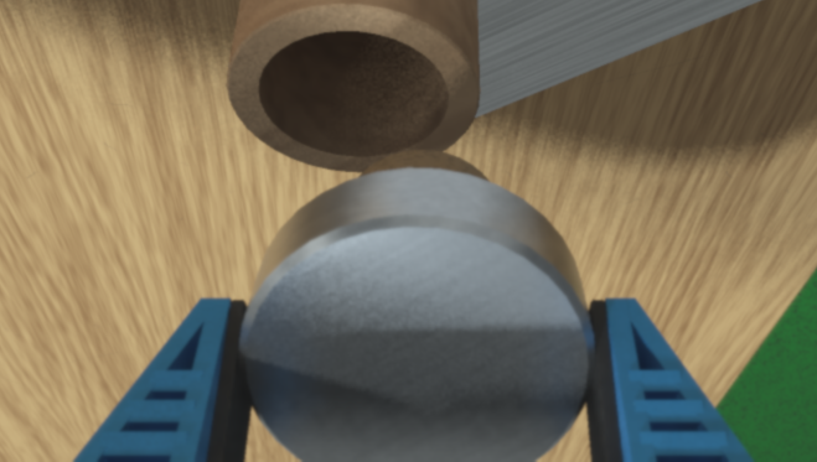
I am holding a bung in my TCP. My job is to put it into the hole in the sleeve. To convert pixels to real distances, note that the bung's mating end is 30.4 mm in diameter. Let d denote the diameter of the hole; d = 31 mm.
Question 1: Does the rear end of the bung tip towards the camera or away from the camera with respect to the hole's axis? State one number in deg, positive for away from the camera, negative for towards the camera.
-25

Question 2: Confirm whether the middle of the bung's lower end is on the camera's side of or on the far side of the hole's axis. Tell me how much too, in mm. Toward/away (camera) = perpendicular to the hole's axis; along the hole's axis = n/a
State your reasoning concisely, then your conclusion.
Leading end at [422, 221], hole at [354, 98]
Gap along the axis ≈ 22.9 mm
Pushed straight in, it lands at [425, 105]
Its miss has a component of 3.6 px away from the camera
Scale that way ≈ 4.0 px/mm
Offset = 3.6 / 4.0 = 0.9 mm
=> 0.9 mm to the far side

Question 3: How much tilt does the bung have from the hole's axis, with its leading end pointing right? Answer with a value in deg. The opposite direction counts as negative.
2

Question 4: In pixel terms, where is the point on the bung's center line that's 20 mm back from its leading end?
[419, 299]

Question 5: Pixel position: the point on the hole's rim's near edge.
[354, 31]

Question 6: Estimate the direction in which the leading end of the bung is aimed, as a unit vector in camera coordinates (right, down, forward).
[0.00, -0.47, 0.88]

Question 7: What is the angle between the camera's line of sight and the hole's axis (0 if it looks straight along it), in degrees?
49

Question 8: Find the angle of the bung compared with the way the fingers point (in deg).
25

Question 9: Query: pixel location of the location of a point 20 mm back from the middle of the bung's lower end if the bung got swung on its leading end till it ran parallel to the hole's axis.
[420, 341]
